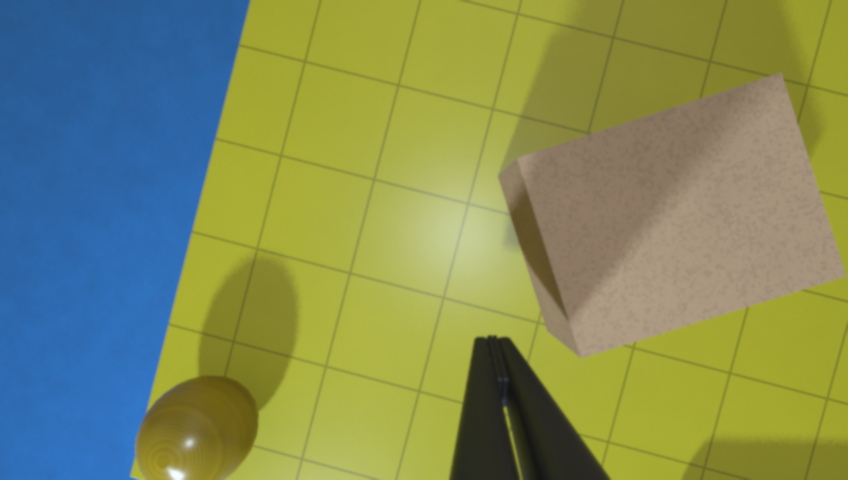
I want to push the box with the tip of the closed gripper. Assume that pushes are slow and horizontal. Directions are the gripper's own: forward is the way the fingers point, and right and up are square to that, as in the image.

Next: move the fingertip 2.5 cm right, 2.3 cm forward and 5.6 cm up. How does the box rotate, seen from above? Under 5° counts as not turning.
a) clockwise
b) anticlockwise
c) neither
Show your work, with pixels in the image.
The push goes from (491, 347) to (557, 188).
In the image, it goes mostly up.
The center of mass is at (648, 219). Projected to the push's height, it's at (664, 217).
The push's line passes left of the center of mass.
Pushing up, left of the center of mass, turns it clockwise.
Answer: a

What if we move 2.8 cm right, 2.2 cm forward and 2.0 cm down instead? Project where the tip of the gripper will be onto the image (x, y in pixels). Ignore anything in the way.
(542, 352)

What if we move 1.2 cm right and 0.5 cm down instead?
(520, 359)

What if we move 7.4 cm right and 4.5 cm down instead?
(661, 435)
